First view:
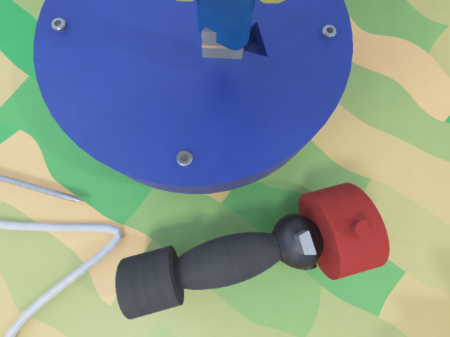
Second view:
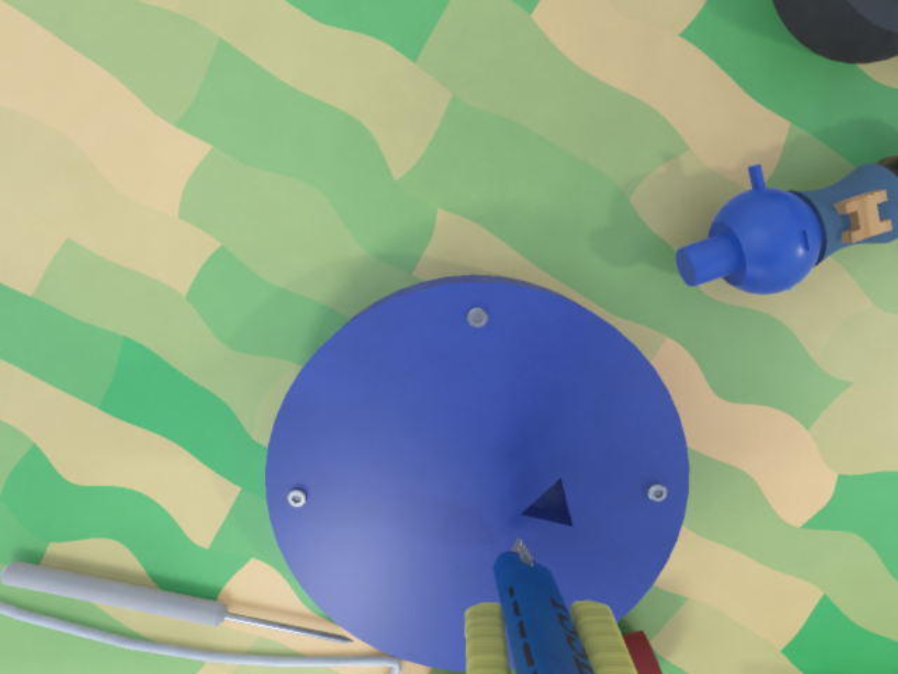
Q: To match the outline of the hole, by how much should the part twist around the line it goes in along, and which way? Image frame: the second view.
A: Clockwise, 16°.

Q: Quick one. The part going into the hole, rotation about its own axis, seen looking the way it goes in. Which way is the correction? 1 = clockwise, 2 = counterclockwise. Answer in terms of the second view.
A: 1

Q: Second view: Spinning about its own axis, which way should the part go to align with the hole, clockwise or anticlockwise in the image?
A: It should go clockwise.

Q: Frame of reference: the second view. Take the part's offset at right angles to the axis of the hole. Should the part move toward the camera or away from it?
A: toward

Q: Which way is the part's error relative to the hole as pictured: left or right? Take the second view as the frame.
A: Left

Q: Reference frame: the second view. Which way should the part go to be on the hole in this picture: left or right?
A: right

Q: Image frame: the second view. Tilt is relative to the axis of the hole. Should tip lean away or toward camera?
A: toward

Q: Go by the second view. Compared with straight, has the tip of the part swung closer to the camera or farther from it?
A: farther

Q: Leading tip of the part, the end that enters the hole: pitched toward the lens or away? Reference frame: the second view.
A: Away

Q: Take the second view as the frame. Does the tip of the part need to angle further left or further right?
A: Further right
